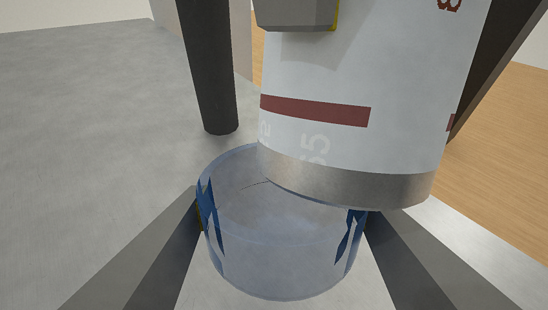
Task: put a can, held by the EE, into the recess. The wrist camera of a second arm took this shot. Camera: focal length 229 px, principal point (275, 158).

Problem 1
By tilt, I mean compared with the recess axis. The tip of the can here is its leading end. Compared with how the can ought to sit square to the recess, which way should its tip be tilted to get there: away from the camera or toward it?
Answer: Away from the camera
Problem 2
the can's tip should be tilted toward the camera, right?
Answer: no
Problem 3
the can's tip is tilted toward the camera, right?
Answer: yes
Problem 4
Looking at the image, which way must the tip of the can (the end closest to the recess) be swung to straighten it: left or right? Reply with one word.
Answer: right
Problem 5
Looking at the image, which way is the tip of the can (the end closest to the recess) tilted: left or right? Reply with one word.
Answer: left
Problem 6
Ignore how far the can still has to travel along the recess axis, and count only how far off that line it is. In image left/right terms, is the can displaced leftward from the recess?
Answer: No
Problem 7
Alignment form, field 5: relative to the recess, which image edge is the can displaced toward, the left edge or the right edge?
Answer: Right edge
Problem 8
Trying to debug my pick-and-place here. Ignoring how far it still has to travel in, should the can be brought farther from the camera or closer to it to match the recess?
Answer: Farther
